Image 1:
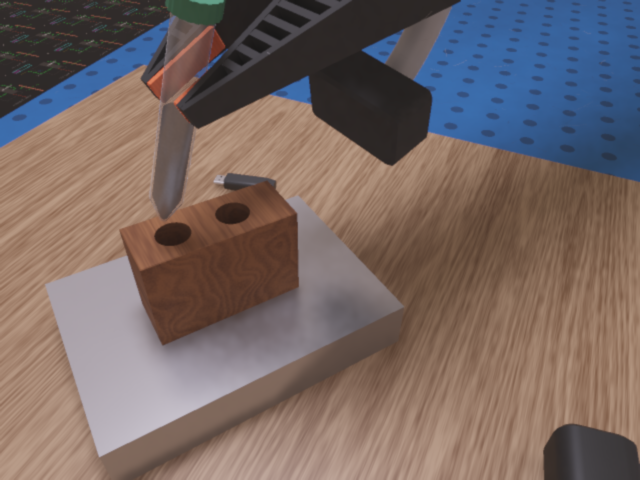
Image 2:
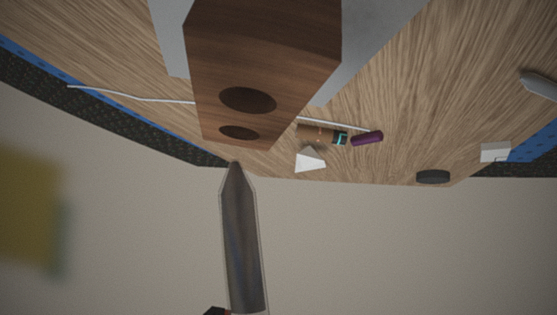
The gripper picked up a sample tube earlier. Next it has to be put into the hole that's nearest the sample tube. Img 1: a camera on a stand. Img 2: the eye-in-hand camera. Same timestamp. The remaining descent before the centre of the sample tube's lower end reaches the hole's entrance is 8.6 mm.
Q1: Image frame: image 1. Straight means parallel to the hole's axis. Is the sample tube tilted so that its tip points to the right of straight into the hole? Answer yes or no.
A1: no

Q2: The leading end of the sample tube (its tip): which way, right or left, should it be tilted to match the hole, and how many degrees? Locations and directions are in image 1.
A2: Right, 14°

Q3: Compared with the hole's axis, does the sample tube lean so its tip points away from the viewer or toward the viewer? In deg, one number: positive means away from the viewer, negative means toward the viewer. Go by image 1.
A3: 10

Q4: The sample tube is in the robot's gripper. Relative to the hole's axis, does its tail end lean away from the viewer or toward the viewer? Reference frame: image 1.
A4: Toward

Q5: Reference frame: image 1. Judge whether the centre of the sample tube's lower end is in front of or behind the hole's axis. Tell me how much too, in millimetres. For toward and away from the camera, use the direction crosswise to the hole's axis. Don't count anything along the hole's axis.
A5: 0.7 mm in front

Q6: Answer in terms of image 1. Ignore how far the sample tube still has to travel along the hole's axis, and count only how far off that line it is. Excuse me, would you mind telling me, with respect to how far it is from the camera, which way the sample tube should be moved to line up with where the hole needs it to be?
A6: Farther from the camera

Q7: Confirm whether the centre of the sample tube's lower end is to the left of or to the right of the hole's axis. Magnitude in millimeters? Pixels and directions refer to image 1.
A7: 2.0 mm left

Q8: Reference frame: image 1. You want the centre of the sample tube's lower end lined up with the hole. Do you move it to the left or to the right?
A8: Right
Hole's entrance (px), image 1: (172, 233)
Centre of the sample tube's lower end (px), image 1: (163, 218)
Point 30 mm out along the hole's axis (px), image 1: (157, 167)
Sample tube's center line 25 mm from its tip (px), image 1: (171, 166)
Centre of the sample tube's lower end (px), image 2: (234, 160)
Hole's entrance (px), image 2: (239, 133)
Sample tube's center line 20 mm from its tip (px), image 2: (239, 222)
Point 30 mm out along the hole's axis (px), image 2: (223, 226)
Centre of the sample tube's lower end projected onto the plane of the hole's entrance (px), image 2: (239, 135)
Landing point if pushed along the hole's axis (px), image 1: (167, 236)
